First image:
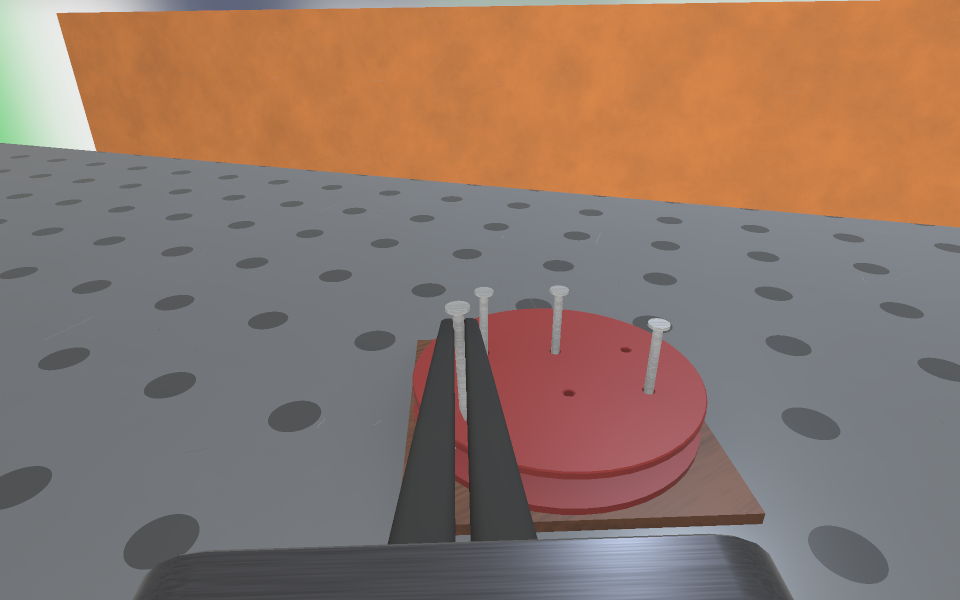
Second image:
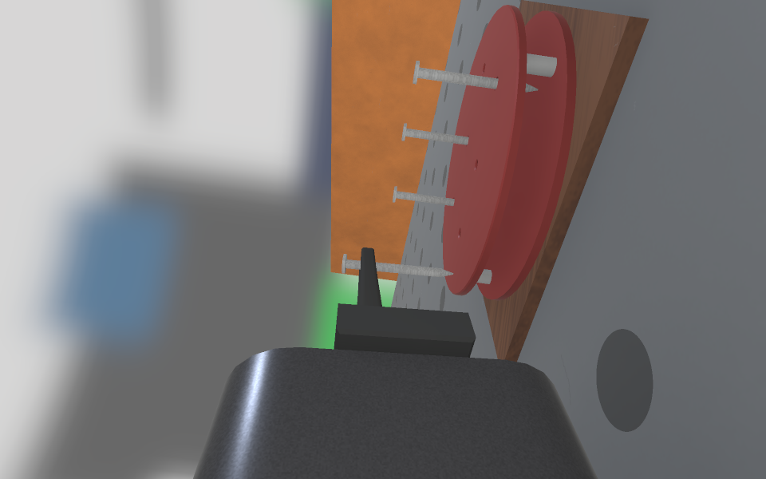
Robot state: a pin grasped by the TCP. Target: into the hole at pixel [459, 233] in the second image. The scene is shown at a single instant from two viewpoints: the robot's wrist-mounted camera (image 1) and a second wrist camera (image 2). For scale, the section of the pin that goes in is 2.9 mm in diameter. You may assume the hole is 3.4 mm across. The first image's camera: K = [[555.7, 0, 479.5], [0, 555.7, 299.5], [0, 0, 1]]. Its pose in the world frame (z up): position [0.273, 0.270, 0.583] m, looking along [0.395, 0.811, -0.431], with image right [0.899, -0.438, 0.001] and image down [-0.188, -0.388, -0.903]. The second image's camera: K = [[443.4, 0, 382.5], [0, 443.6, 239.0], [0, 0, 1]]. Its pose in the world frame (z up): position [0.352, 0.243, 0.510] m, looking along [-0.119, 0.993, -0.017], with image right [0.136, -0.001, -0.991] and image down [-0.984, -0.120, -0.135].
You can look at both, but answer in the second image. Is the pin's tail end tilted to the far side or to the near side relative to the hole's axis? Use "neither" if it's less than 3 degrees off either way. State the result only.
neither
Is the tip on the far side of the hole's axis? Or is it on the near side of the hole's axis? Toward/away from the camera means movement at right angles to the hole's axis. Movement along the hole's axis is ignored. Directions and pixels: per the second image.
Near side
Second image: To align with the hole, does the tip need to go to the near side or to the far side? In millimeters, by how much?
Far side, 9.2 mm
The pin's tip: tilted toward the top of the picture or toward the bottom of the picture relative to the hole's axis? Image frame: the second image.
Up
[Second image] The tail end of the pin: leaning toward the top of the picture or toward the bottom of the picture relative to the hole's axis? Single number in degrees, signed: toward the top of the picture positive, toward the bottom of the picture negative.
-2
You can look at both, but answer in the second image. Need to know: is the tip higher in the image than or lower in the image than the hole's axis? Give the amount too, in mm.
Lower, 14.0 mm
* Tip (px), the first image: [465, 420]
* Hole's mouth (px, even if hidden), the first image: [487, 395]
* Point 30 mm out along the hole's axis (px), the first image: [488, 309]
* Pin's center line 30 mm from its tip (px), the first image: [458, 329]
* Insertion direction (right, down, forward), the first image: [0.00, 0.90, 0.43]
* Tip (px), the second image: [453, 273]
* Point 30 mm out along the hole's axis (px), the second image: [375, 221]
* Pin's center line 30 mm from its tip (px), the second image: [363, 265]
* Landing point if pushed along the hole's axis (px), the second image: [459, 274]
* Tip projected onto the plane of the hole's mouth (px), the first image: [465, 426]
